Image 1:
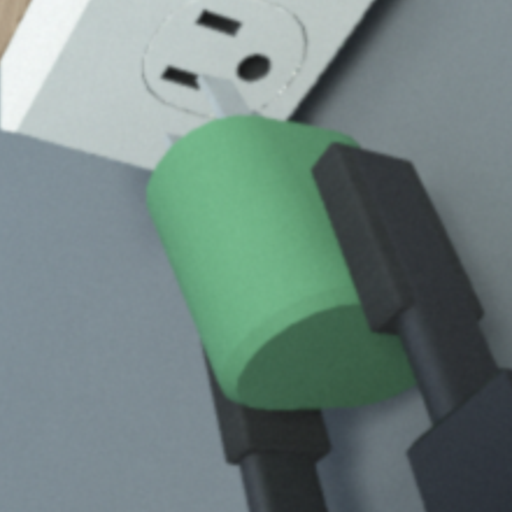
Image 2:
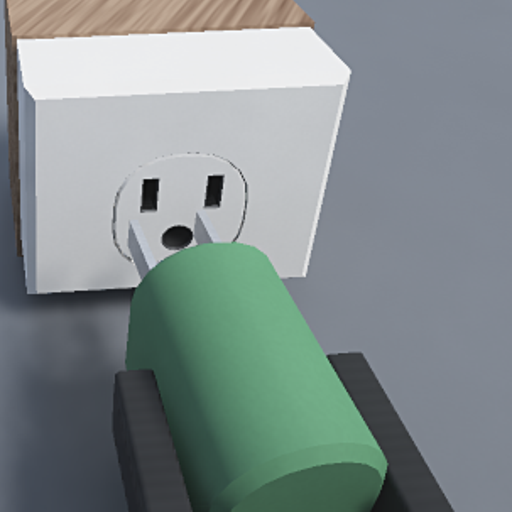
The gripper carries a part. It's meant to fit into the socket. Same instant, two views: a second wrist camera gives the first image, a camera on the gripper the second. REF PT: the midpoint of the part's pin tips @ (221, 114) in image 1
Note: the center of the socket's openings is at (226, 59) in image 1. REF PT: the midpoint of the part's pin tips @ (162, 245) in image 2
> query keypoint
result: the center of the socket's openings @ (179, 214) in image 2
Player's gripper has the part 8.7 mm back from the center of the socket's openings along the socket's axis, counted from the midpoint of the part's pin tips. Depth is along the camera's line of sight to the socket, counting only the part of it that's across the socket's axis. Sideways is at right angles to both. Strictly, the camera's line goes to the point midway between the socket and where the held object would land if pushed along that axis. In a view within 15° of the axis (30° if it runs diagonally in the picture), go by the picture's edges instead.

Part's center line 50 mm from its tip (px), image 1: (346, 339)
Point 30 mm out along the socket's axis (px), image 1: (267, 182)
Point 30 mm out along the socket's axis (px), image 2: (224, 327)
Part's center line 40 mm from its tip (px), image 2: (250, 441)
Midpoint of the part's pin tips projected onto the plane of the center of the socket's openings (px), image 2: (152, 216)
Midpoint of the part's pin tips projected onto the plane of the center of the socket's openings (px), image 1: (211, 82)
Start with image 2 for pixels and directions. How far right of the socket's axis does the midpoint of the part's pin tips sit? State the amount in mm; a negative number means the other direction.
-5.1
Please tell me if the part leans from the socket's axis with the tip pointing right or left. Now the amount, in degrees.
Left, 4 deg
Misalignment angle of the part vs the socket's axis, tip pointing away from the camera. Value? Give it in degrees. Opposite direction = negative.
-8
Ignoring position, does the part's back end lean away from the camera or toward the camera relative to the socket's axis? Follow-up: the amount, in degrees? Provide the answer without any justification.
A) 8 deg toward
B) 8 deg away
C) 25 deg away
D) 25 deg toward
B
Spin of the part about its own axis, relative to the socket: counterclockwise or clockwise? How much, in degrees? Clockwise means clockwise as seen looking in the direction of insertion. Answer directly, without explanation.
Counterclockwise, 1 deg
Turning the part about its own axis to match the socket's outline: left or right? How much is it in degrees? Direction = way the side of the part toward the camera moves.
Right, 1 deg
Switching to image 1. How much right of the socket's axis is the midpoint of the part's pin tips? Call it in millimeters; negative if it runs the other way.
-3.7
